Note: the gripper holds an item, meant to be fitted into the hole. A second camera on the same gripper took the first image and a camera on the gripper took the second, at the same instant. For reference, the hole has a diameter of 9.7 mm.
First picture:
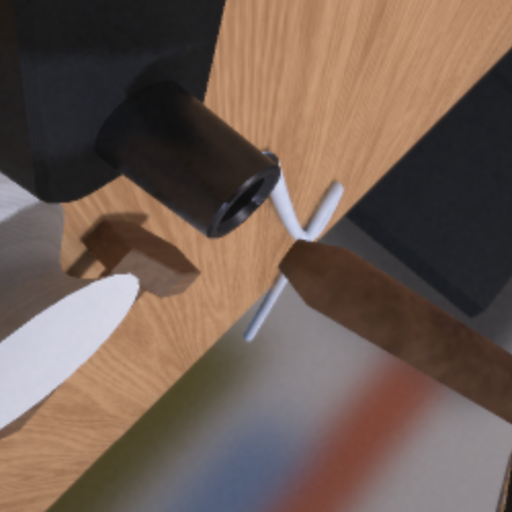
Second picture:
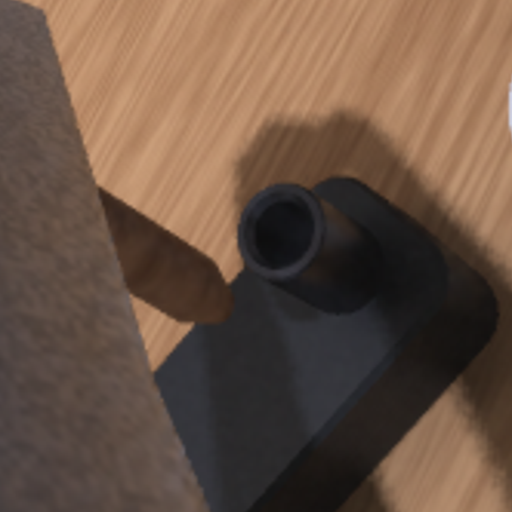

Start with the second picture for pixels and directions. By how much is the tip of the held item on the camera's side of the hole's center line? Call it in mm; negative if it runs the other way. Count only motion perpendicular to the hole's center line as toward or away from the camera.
4.8

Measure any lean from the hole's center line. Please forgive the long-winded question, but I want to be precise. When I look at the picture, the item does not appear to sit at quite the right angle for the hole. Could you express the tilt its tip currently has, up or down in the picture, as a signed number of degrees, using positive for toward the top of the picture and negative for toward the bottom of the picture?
-3.3°

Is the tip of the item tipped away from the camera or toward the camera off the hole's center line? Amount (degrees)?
toward, 7.5 degrees

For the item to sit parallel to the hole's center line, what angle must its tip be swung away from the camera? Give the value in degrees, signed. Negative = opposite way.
7.5

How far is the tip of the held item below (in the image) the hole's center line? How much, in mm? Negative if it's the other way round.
13.2

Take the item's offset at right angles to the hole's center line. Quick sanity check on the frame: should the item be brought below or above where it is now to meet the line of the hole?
Above
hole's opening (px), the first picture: (247, 203)
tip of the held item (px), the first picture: (288, 252)
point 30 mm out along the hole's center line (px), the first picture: (408, 328)
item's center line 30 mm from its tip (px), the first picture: (474, 366)
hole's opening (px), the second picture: (278, 229)
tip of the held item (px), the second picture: (220, 305)
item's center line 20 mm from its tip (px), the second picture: (116, 241)
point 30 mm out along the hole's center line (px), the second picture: (150, 152)
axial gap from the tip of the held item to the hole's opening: 10.8 mm
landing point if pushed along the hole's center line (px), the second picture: (265, 328)
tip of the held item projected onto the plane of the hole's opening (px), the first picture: (214, 196)

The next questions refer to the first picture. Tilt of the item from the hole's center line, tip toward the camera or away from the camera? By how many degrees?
toward, 4.8 degrees
